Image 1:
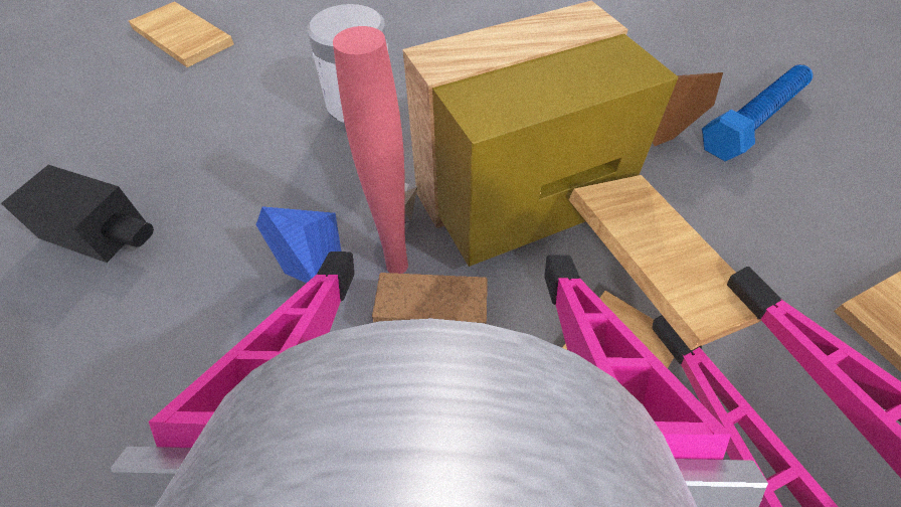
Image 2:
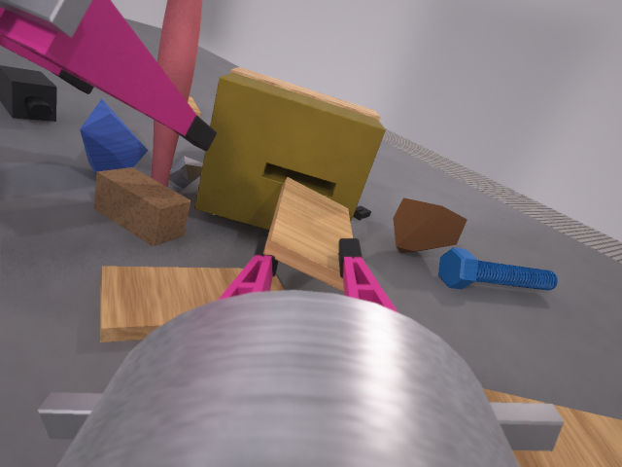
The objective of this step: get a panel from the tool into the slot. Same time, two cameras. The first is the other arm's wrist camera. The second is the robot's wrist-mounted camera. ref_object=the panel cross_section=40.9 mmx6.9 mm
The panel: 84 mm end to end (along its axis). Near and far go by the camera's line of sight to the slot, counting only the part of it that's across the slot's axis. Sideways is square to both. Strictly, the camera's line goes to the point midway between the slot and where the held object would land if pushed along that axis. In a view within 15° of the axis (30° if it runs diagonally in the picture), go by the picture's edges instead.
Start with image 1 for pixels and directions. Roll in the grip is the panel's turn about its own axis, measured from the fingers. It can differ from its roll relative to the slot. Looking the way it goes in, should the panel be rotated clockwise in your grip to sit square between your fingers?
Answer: No

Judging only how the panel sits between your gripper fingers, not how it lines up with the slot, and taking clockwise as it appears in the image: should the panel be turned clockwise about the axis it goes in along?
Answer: No

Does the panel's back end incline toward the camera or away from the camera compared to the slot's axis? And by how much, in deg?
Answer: 0.0 deg
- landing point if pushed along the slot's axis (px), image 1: (599, 179)
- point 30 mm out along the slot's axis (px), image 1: (619, 223)
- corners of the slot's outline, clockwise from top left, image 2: (266, 162), (336, 183), (331, 197), (262, 177)
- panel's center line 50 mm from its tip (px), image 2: (313, 233)
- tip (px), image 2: (315, 197)
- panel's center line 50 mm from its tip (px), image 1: (675, 265)

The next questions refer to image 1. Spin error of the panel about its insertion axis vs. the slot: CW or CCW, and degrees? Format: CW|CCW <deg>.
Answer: CW 11.4
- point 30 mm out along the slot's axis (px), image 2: (296, 197)
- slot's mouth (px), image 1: (580, 178)
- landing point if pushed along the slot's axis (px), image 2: (315, 194)

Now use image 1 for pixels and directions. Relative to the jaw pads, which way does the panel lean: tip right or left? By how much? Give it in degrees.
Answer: 0.0 deg
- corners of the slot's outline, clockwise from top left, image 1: (542, 186), (621, 157), (616, 171), (539, 199)

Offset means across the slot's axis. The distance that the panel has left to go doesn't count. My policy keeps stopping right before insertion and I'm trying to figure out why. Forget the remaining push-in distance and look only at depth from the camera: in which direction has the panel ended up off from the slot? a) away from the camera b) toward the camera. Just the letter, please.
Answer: a
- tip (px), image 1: (605, 186)
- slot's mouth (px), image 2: (299, 180)
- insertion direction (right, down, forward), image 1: [-0.42, -0.72, 0.55]

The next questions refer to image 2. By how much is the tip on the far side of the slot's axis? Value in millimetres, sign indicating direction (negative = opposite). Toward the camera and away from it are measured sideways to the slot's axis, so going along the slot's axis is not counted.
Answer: 7.9

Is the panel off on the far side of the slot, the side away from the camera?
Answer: Yes
